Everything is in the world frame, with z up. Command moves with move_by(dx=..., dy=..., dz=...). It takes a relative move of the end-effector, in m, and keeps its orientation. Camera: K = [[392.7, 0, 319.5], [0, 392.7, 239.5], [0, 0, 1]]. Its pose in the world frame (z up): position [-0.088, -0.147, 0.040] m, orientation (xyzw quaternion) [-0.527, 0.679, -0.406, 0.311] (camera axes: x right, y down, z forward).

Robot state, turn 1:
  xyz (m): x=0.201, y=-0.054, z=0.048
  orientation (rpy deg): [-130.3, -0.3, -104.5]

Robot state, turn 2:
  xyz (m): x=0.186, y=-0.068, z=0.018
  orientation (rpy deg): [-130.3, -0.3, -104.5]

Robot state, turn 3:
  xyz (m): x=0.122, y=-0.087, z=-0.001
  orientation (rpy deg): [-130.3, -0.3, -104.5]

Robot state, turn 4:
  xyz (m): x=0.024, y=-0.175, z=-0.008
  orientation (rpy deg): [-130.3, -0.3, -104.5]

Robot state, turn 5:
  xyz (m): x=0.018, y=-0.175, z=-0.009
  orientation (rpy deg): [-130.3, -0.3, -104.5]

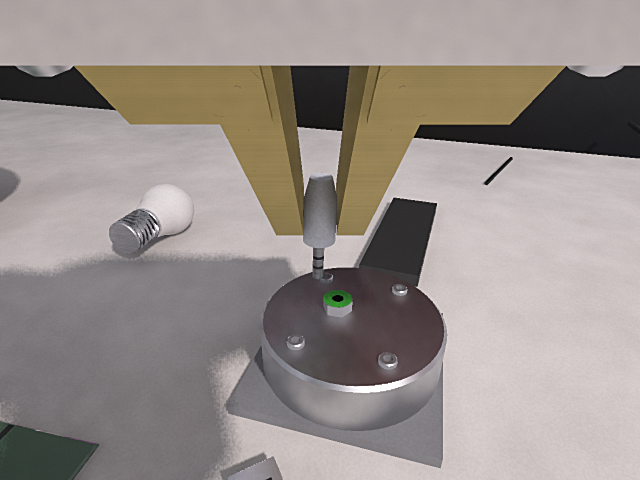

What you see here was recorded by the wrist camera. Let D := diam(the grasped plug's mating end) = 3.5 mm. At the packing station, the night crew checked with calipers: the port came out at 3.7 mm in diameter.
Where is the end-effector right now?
x=0.018, y=-0.175, z=-0.009
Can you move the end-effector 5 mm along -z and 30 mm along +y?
move_by(dx=0.000, dy=0.030, dz=-0.005)
